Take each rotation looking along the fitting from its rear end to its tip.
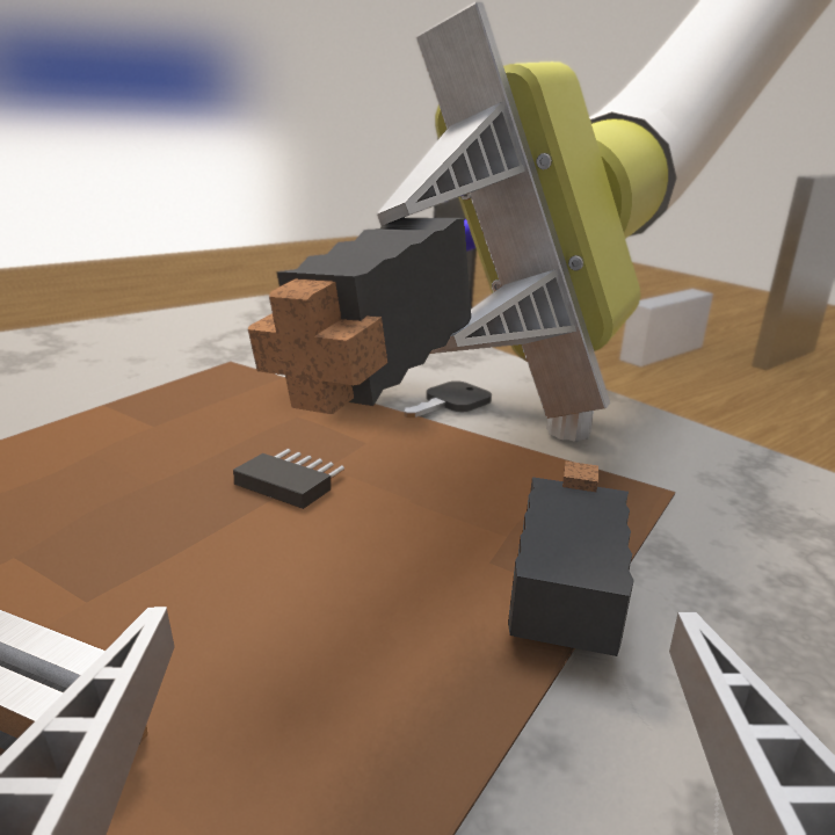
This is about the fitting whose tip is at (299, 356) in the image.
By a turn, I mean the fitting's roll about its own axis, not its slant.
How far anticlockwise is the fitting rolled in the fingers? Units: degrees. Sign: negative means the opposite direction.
19
